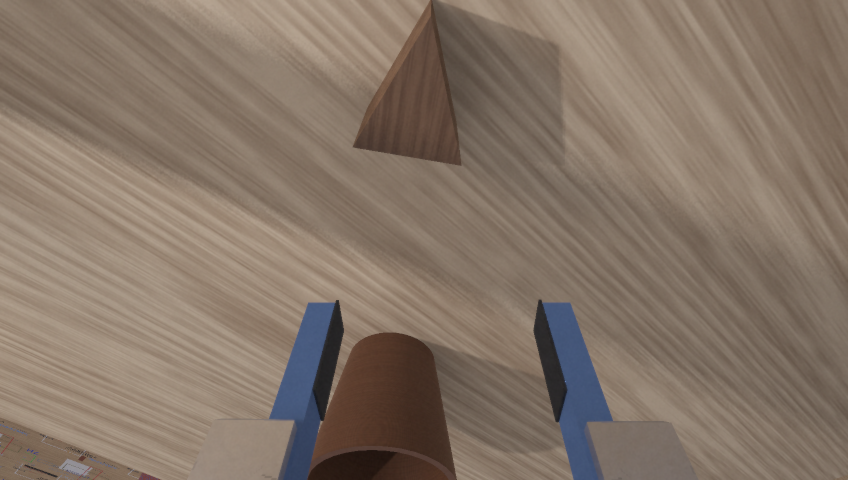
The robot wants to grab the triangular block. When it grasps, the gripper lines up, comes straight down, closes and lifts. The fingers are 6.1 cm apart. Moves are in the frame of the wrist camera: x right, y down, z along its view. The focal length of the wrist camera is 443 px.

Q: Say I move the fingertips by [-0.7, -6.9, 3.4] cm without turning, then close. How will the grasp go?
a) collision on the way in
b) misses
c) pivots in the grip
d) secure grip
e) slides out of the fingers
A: d

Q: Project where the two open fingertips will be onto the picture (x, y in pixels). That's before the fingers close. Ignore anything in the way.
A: [339, 125] and [495, 123]
